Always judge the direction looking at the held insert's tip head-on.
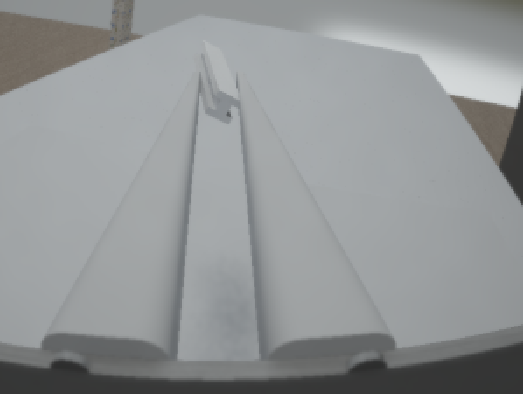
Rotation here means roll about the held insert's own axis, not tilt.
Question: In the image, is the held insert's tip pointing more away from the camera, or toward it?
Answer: Away
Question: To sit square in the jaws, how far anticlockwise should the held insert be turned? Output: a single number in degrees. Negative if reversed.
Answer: -31
